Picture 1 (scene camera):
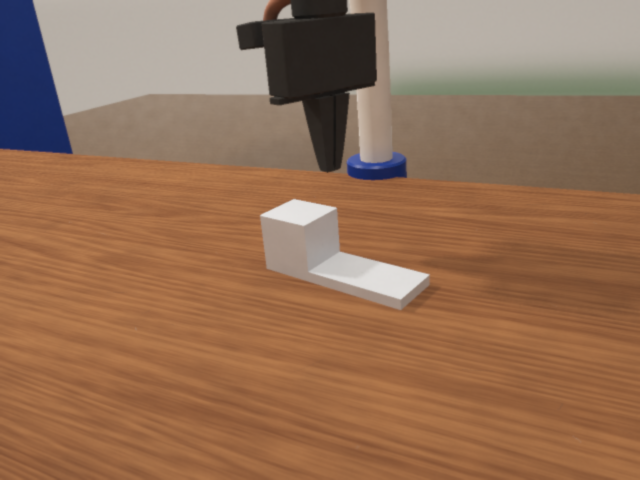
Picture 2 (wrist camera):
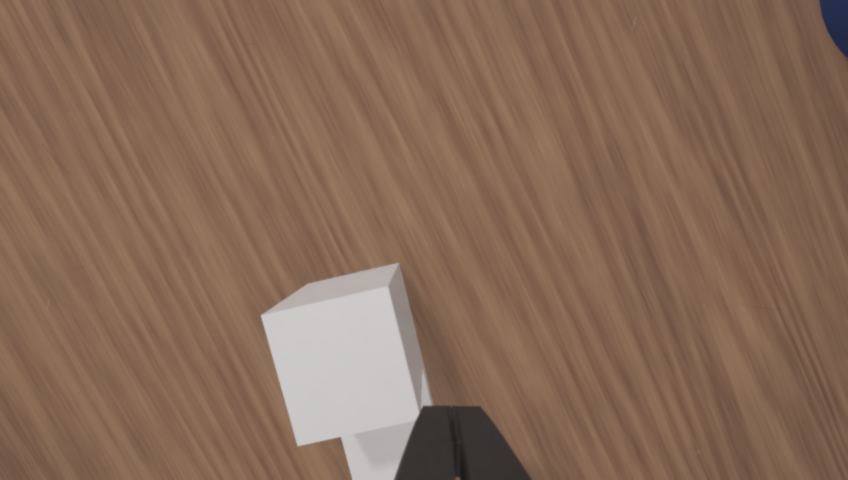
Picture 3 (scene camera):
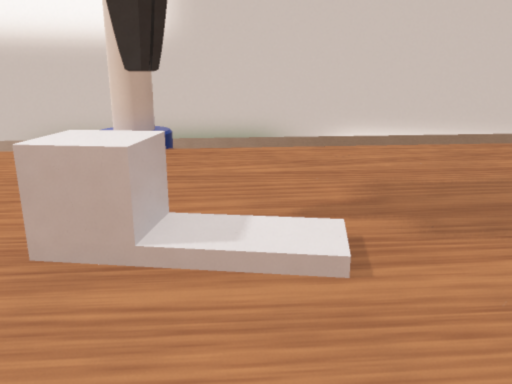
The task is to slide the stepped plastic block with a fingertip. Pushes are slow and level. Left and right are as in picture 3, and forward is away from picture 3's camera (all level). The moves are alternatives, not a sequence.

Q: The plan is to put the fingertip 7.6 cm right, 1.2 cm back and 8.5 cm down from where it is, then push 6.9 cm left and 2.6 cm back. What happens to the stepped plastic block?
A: It slides, and turns clockwise by about 15° (seen from above).

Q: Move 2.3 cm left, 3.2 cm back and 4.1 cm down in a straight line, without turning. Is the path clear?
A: No.

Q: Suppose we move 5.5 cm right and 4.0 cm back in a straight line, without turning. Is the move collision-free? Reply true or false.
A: true

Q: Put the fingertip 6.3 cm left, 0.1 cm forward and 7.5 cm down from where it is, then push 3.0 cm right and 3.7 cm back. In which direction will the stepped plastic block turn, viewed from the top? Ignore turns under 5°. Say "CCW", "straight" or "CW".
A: CCW

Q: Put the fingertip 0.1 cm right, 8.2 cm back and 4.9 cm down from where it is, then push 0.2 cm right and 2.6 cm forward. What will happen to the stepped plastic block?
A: It slides along with almost no turn.

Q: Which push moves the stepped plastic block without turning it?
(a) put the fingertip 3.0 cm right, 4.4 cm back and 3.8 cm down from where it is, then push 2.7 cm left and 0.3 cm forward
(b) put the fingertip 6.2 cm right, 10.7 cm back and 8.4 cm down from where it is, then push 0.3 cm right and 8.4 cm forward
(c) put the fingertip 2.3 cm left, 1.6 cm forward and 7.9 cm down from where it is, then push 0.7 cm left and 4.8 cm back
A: (a)
